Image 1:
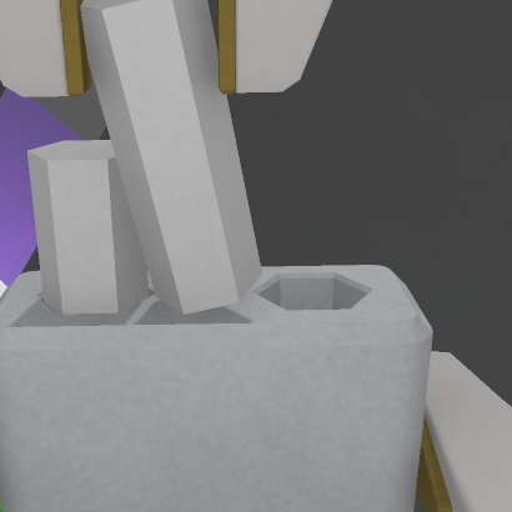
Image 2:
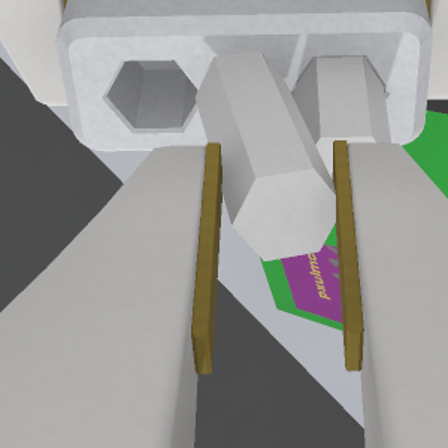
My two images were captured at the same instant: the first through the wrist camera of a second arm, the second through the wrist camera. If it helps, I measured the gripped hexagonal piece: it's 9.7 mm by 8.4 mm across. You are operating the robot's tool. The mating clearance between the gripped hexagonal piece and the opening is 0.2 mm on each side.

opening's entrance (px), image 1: [312, 290]
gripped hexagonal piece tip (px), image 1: [208, 285]
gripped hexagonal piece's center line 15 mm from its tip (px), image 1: [169, 122]
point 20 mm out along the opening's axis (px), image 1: [321, 57]
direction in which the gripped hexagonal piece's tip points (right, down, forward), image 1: [0.21, 0.80, 0.56]
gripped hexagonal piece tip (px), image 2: [240, 90]
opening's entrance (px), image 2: [153, 97]
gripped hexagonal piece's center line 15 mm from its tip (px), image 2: [267, 159]
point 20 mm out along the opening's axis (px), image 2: [133, 223]
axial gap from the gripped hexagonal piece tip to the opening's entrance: 1.3 mm
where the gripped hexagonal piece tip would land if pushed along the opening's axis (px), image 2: [241, 83]
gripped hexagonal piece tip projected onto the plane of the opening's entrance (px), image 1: [209, 298]
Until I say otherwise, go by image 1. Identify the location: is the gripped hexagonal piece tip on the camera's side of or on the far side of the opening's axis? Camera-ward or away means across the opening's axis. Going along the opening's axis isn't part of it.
camera's side
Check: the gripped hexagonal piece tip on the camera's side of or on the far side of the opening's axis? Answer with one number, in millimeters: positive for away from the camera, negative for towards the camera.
-2.1
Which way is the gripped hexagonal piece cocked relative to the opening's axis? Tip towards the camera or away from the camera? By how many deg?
10 degrees away
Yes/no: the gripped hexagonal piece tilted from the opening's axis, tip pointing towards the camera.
no
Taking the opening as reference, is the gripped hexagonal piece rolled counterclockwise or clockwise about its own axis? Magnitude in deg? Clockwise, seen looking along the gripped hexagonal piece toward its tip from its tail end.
2 degrees counterclockwise
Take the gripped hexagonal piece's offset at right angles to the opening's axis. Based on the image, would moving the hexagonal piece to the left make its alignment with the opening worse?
Yes
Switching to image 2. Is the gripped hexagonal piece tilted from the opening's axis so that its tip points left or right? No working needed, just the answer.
left
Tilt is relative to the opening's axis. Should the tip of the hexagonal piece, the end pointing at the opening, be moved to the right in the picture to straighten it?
Yes
